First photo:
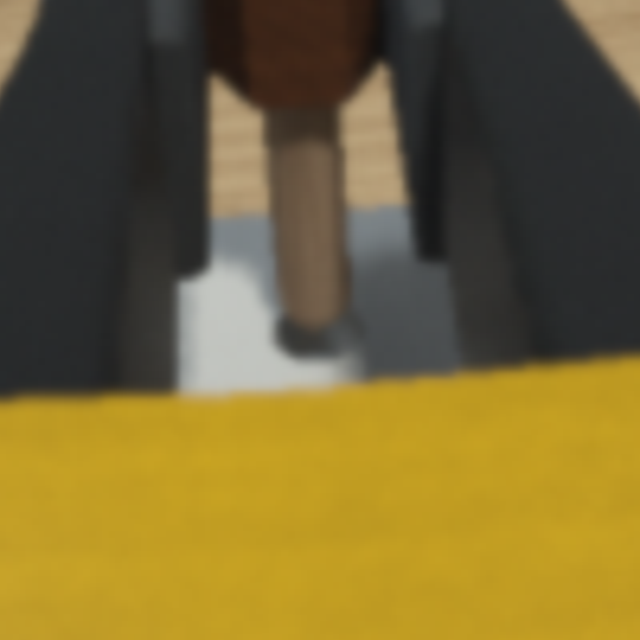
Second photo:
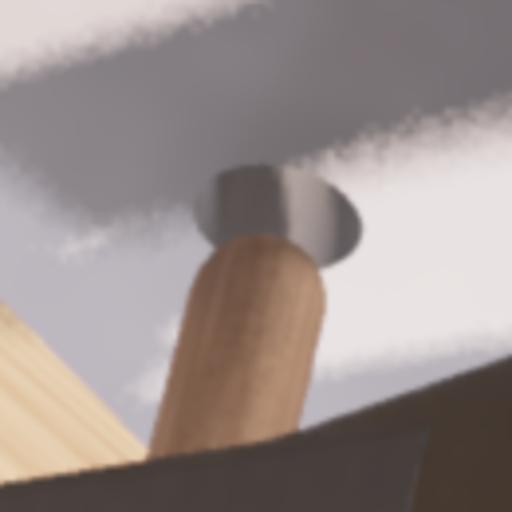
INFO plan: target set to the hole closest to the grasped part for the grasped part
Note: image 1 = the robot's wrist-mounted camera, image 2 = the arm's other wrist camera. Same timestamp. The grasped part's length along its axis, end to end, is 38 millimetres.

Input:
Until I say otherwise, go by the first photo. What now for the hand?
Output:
It's lined up and straight, so push it straight in.
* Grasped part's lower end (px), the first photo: (316, 318)
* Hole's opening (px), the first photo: (317, 331)
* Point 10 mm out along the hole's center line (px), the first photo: (310, 233)
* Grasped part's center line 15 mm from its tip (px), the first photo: (305, 166)
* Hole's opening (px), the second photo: (277, 220)
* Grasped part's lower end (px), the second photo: (270, 248)
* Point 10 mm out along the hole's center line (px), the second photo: (226, 422)
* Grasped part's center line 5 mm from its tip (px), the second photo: (245, 349)
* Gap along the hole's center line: 1.4 mm
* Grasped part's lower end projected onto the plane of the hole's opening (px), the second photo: (277, 220)
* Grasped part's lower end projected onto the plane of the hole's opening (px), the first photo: (317, 331)
